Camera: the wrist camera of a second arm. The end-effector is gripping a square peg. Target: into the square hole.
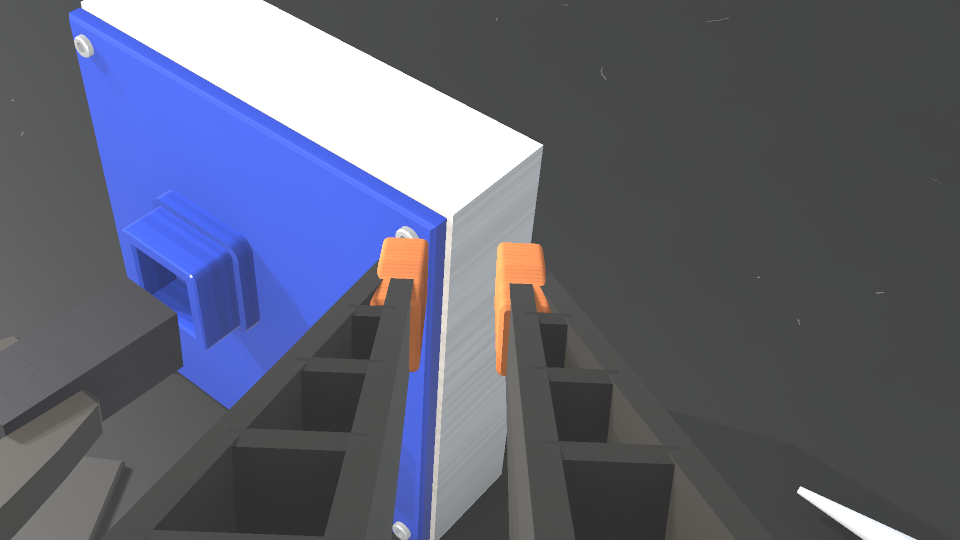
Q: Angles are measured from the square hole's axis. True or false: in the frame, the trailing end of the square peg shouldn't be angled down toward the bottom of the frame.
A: False

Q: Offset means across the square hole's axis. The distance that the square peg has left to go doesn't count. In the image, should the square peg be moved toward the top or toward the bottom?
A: Top

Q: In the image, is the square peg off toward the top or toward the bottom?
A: Bottom

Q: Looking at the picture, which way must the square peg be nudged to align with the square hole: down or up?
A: Up

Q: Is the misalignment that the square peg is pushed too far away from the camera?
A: No

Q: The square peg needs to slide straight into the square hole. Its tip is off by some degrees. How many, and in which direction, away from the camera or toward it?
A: 2 degrees, away from the camera.

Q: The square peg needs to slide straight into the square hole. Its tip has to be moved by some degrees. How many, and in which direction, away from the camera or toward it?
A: 2 degrees, toward the camera.
